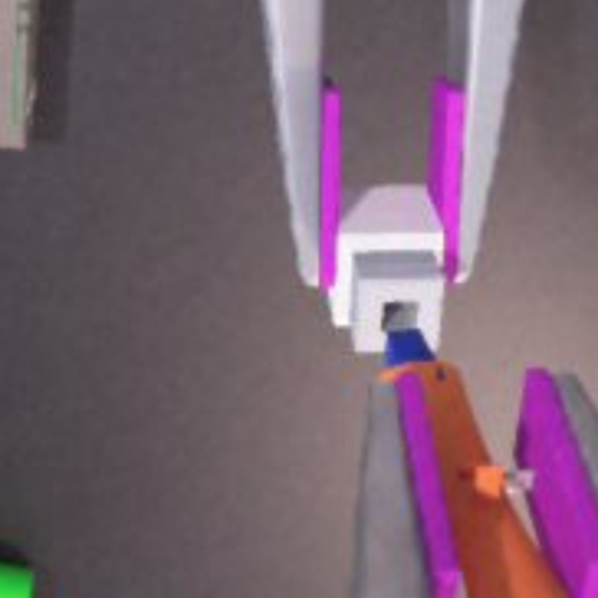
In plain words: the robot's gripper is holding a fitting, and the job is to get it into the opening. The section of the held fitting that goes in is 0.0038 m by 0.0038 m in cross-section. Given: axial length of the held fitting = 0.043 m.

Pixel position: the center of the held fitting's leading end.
[402, 344]
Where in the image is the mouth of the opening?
[400, 317]
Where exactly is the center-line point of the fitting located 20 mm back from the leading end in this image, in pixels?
[455, 461]
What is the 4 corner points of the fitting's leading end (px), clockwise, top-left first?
[385, 330], [421, 327], [419, 358], [383, 362]
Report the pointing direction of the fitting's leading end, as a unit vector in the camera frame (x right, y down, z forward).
[-0.11, -0.42, 0.90]
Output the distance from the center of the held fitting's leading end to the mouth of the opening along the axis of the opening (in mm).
16.3
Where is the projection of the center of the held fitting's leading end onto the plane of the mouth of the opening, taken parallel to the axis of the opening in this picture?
[380, 267]
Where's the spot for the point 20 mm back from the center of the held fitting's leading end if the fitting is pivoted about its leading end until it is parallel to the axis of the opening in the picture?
[436, 467]
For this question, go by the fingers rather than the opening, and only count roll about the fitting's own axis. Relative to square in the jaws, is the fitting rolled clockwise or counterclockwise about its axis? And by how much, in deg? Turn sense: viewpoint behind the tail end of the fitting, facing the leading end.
Can't tell exactly from this view: probably between 19.0° clockwise and 10.0° counterclockwise. I'd look again from closer, or from another side.
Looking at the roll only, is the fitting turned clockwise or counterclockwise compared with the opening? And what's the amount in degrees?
Hard to tell from this view: somewhere between 5.0° clockwise and 24.0° counterclockwise. A closer look or another angle would help.
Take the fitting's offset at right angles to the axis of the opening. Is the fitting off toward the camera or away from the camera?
toward the camera
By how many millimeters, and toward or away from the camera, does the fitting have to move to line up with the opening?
7.5 mm away from the camera.
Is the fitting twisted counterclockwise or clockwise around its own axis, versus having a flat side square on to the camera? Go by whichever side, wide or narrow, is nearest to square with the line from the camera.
Clockwise
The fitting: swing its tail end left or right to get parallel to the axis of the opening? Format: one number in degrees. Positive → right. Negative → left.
-5.0
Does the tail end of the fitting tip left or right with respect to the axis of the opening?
Right
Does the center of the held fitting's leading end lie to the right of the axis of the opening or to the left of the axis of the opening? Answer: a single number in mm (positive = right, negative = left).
-0.6
